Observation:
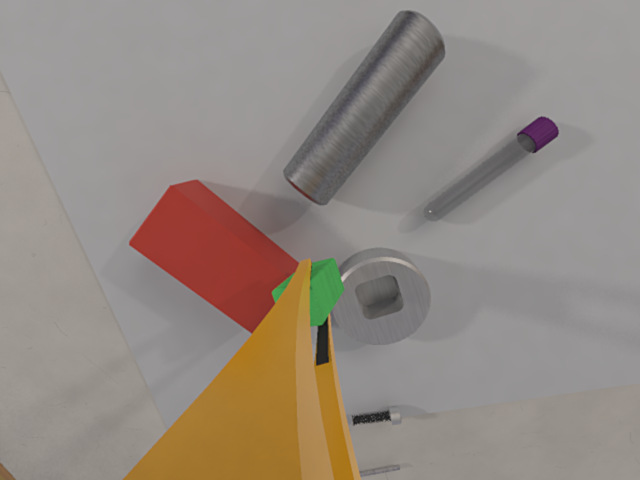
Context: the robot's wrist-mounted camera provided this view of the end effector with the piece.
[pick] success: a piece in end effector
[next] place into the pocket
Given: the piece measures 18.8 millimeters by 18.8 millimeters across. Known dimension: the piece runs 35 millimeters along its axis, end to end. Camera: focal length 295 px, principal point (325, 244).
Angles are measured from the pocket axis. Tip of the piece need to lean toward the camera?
Yes
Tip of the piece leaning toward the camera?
No
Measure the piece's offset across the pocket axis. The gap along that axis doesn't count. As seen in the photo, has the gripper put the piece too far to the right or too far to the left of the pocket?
It has put it too far to the left.
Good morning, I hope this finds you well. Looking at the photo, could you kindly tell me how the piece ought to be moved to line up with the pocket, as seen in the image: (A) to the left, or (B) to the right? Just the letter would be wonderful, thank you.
B
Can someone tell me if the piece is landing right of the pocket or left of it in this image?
It's landing left of it.
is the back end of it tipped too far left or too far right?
left
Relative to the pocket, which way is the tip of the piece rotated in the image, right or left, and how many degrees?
Right, 17 degrees
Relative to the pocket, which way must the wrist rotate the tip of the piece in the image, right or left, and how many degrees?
Left, 17 degrees
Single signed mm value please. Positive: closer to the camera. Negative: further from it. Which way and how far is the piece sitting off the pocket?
28
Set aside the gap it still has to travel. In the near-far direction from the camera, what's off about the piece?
It's too near the camera.
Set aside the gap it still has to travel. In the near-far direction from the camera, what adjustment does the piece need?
Move it farther from the camera.
